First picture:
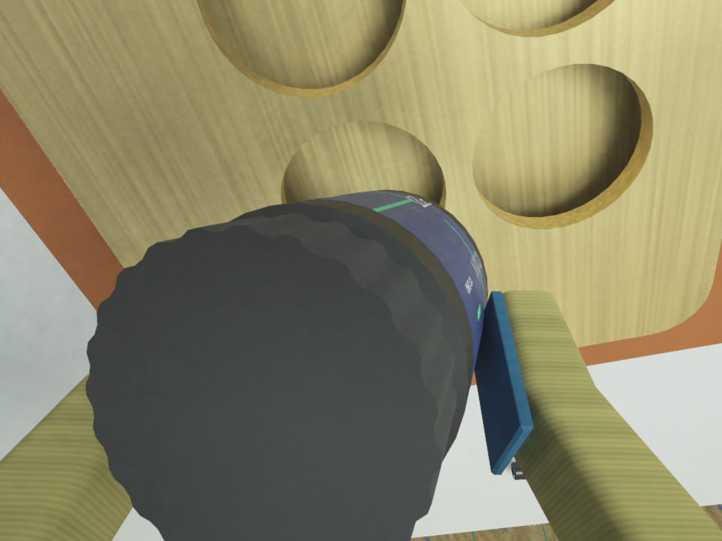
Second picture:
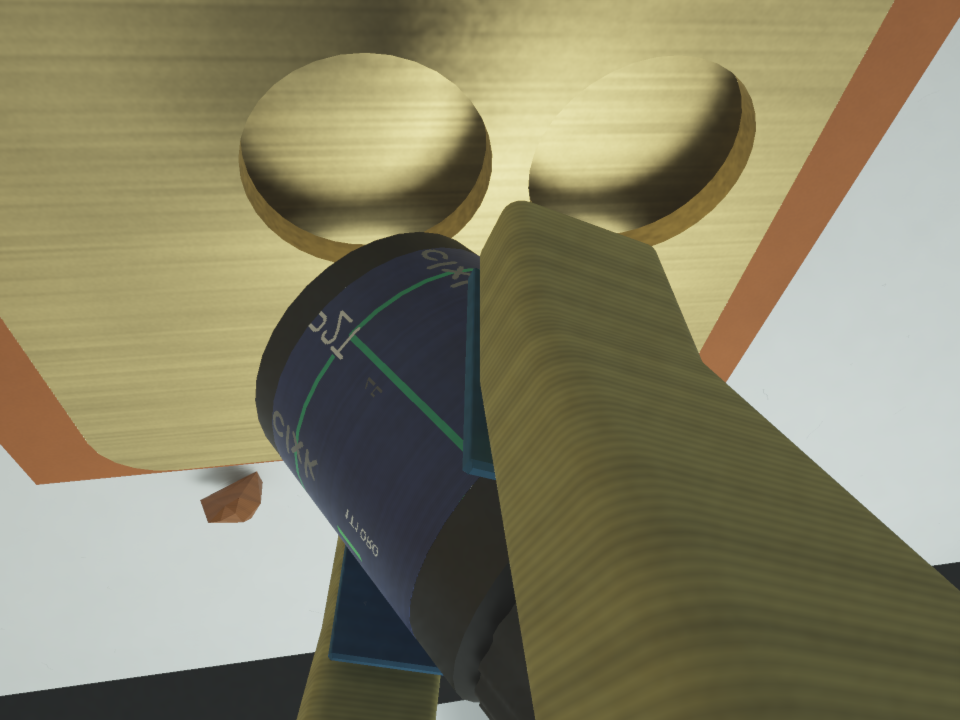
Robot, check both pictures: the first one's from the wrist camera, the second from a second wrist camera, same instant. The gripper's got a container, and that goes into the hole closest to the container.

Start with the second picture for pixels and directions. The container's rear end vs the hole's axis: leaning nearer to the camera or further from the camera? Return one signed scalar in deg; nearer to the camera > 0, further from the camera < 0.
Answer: 10

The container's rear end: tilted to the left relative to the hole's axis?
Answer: no

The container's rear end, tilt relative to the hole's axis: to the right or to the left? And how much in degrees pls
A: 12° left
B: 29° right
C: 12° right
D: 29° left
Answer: B

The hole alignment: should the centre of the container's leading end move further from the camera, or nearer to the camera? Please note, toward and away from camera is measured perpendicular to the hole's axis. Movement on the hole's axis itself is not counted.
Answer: nearer

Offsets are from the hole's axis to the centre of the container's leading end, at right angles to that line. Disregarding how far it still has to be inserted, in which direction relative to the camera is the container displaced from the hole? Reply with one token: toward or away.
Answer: away
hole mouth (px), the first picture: (363, 201)
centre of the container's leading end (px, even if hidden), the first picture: (389, 286)
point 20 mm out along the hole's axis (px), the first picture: (363, 244)
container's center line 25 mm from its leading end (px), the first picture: (350, 322)
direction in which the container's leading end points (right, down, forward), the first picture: [0.29, -0.19, 0.94]
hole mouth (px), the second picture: (370, 174)
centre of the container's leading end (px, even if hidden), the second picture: (378, 351)
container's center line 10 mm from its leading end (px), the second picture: (418, 389)
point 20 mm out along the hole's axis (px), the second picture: (379, 254)
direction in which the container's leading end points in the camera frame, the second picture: [-0.63, -0.53, 0.57]
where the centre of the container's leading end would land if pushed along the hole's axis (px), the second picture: (363, 197)
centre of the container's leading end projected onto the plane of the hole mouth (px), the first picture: (382, 201)

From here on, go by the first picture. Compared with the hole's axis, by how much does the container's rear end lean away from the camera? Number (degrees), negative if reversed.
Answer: -26
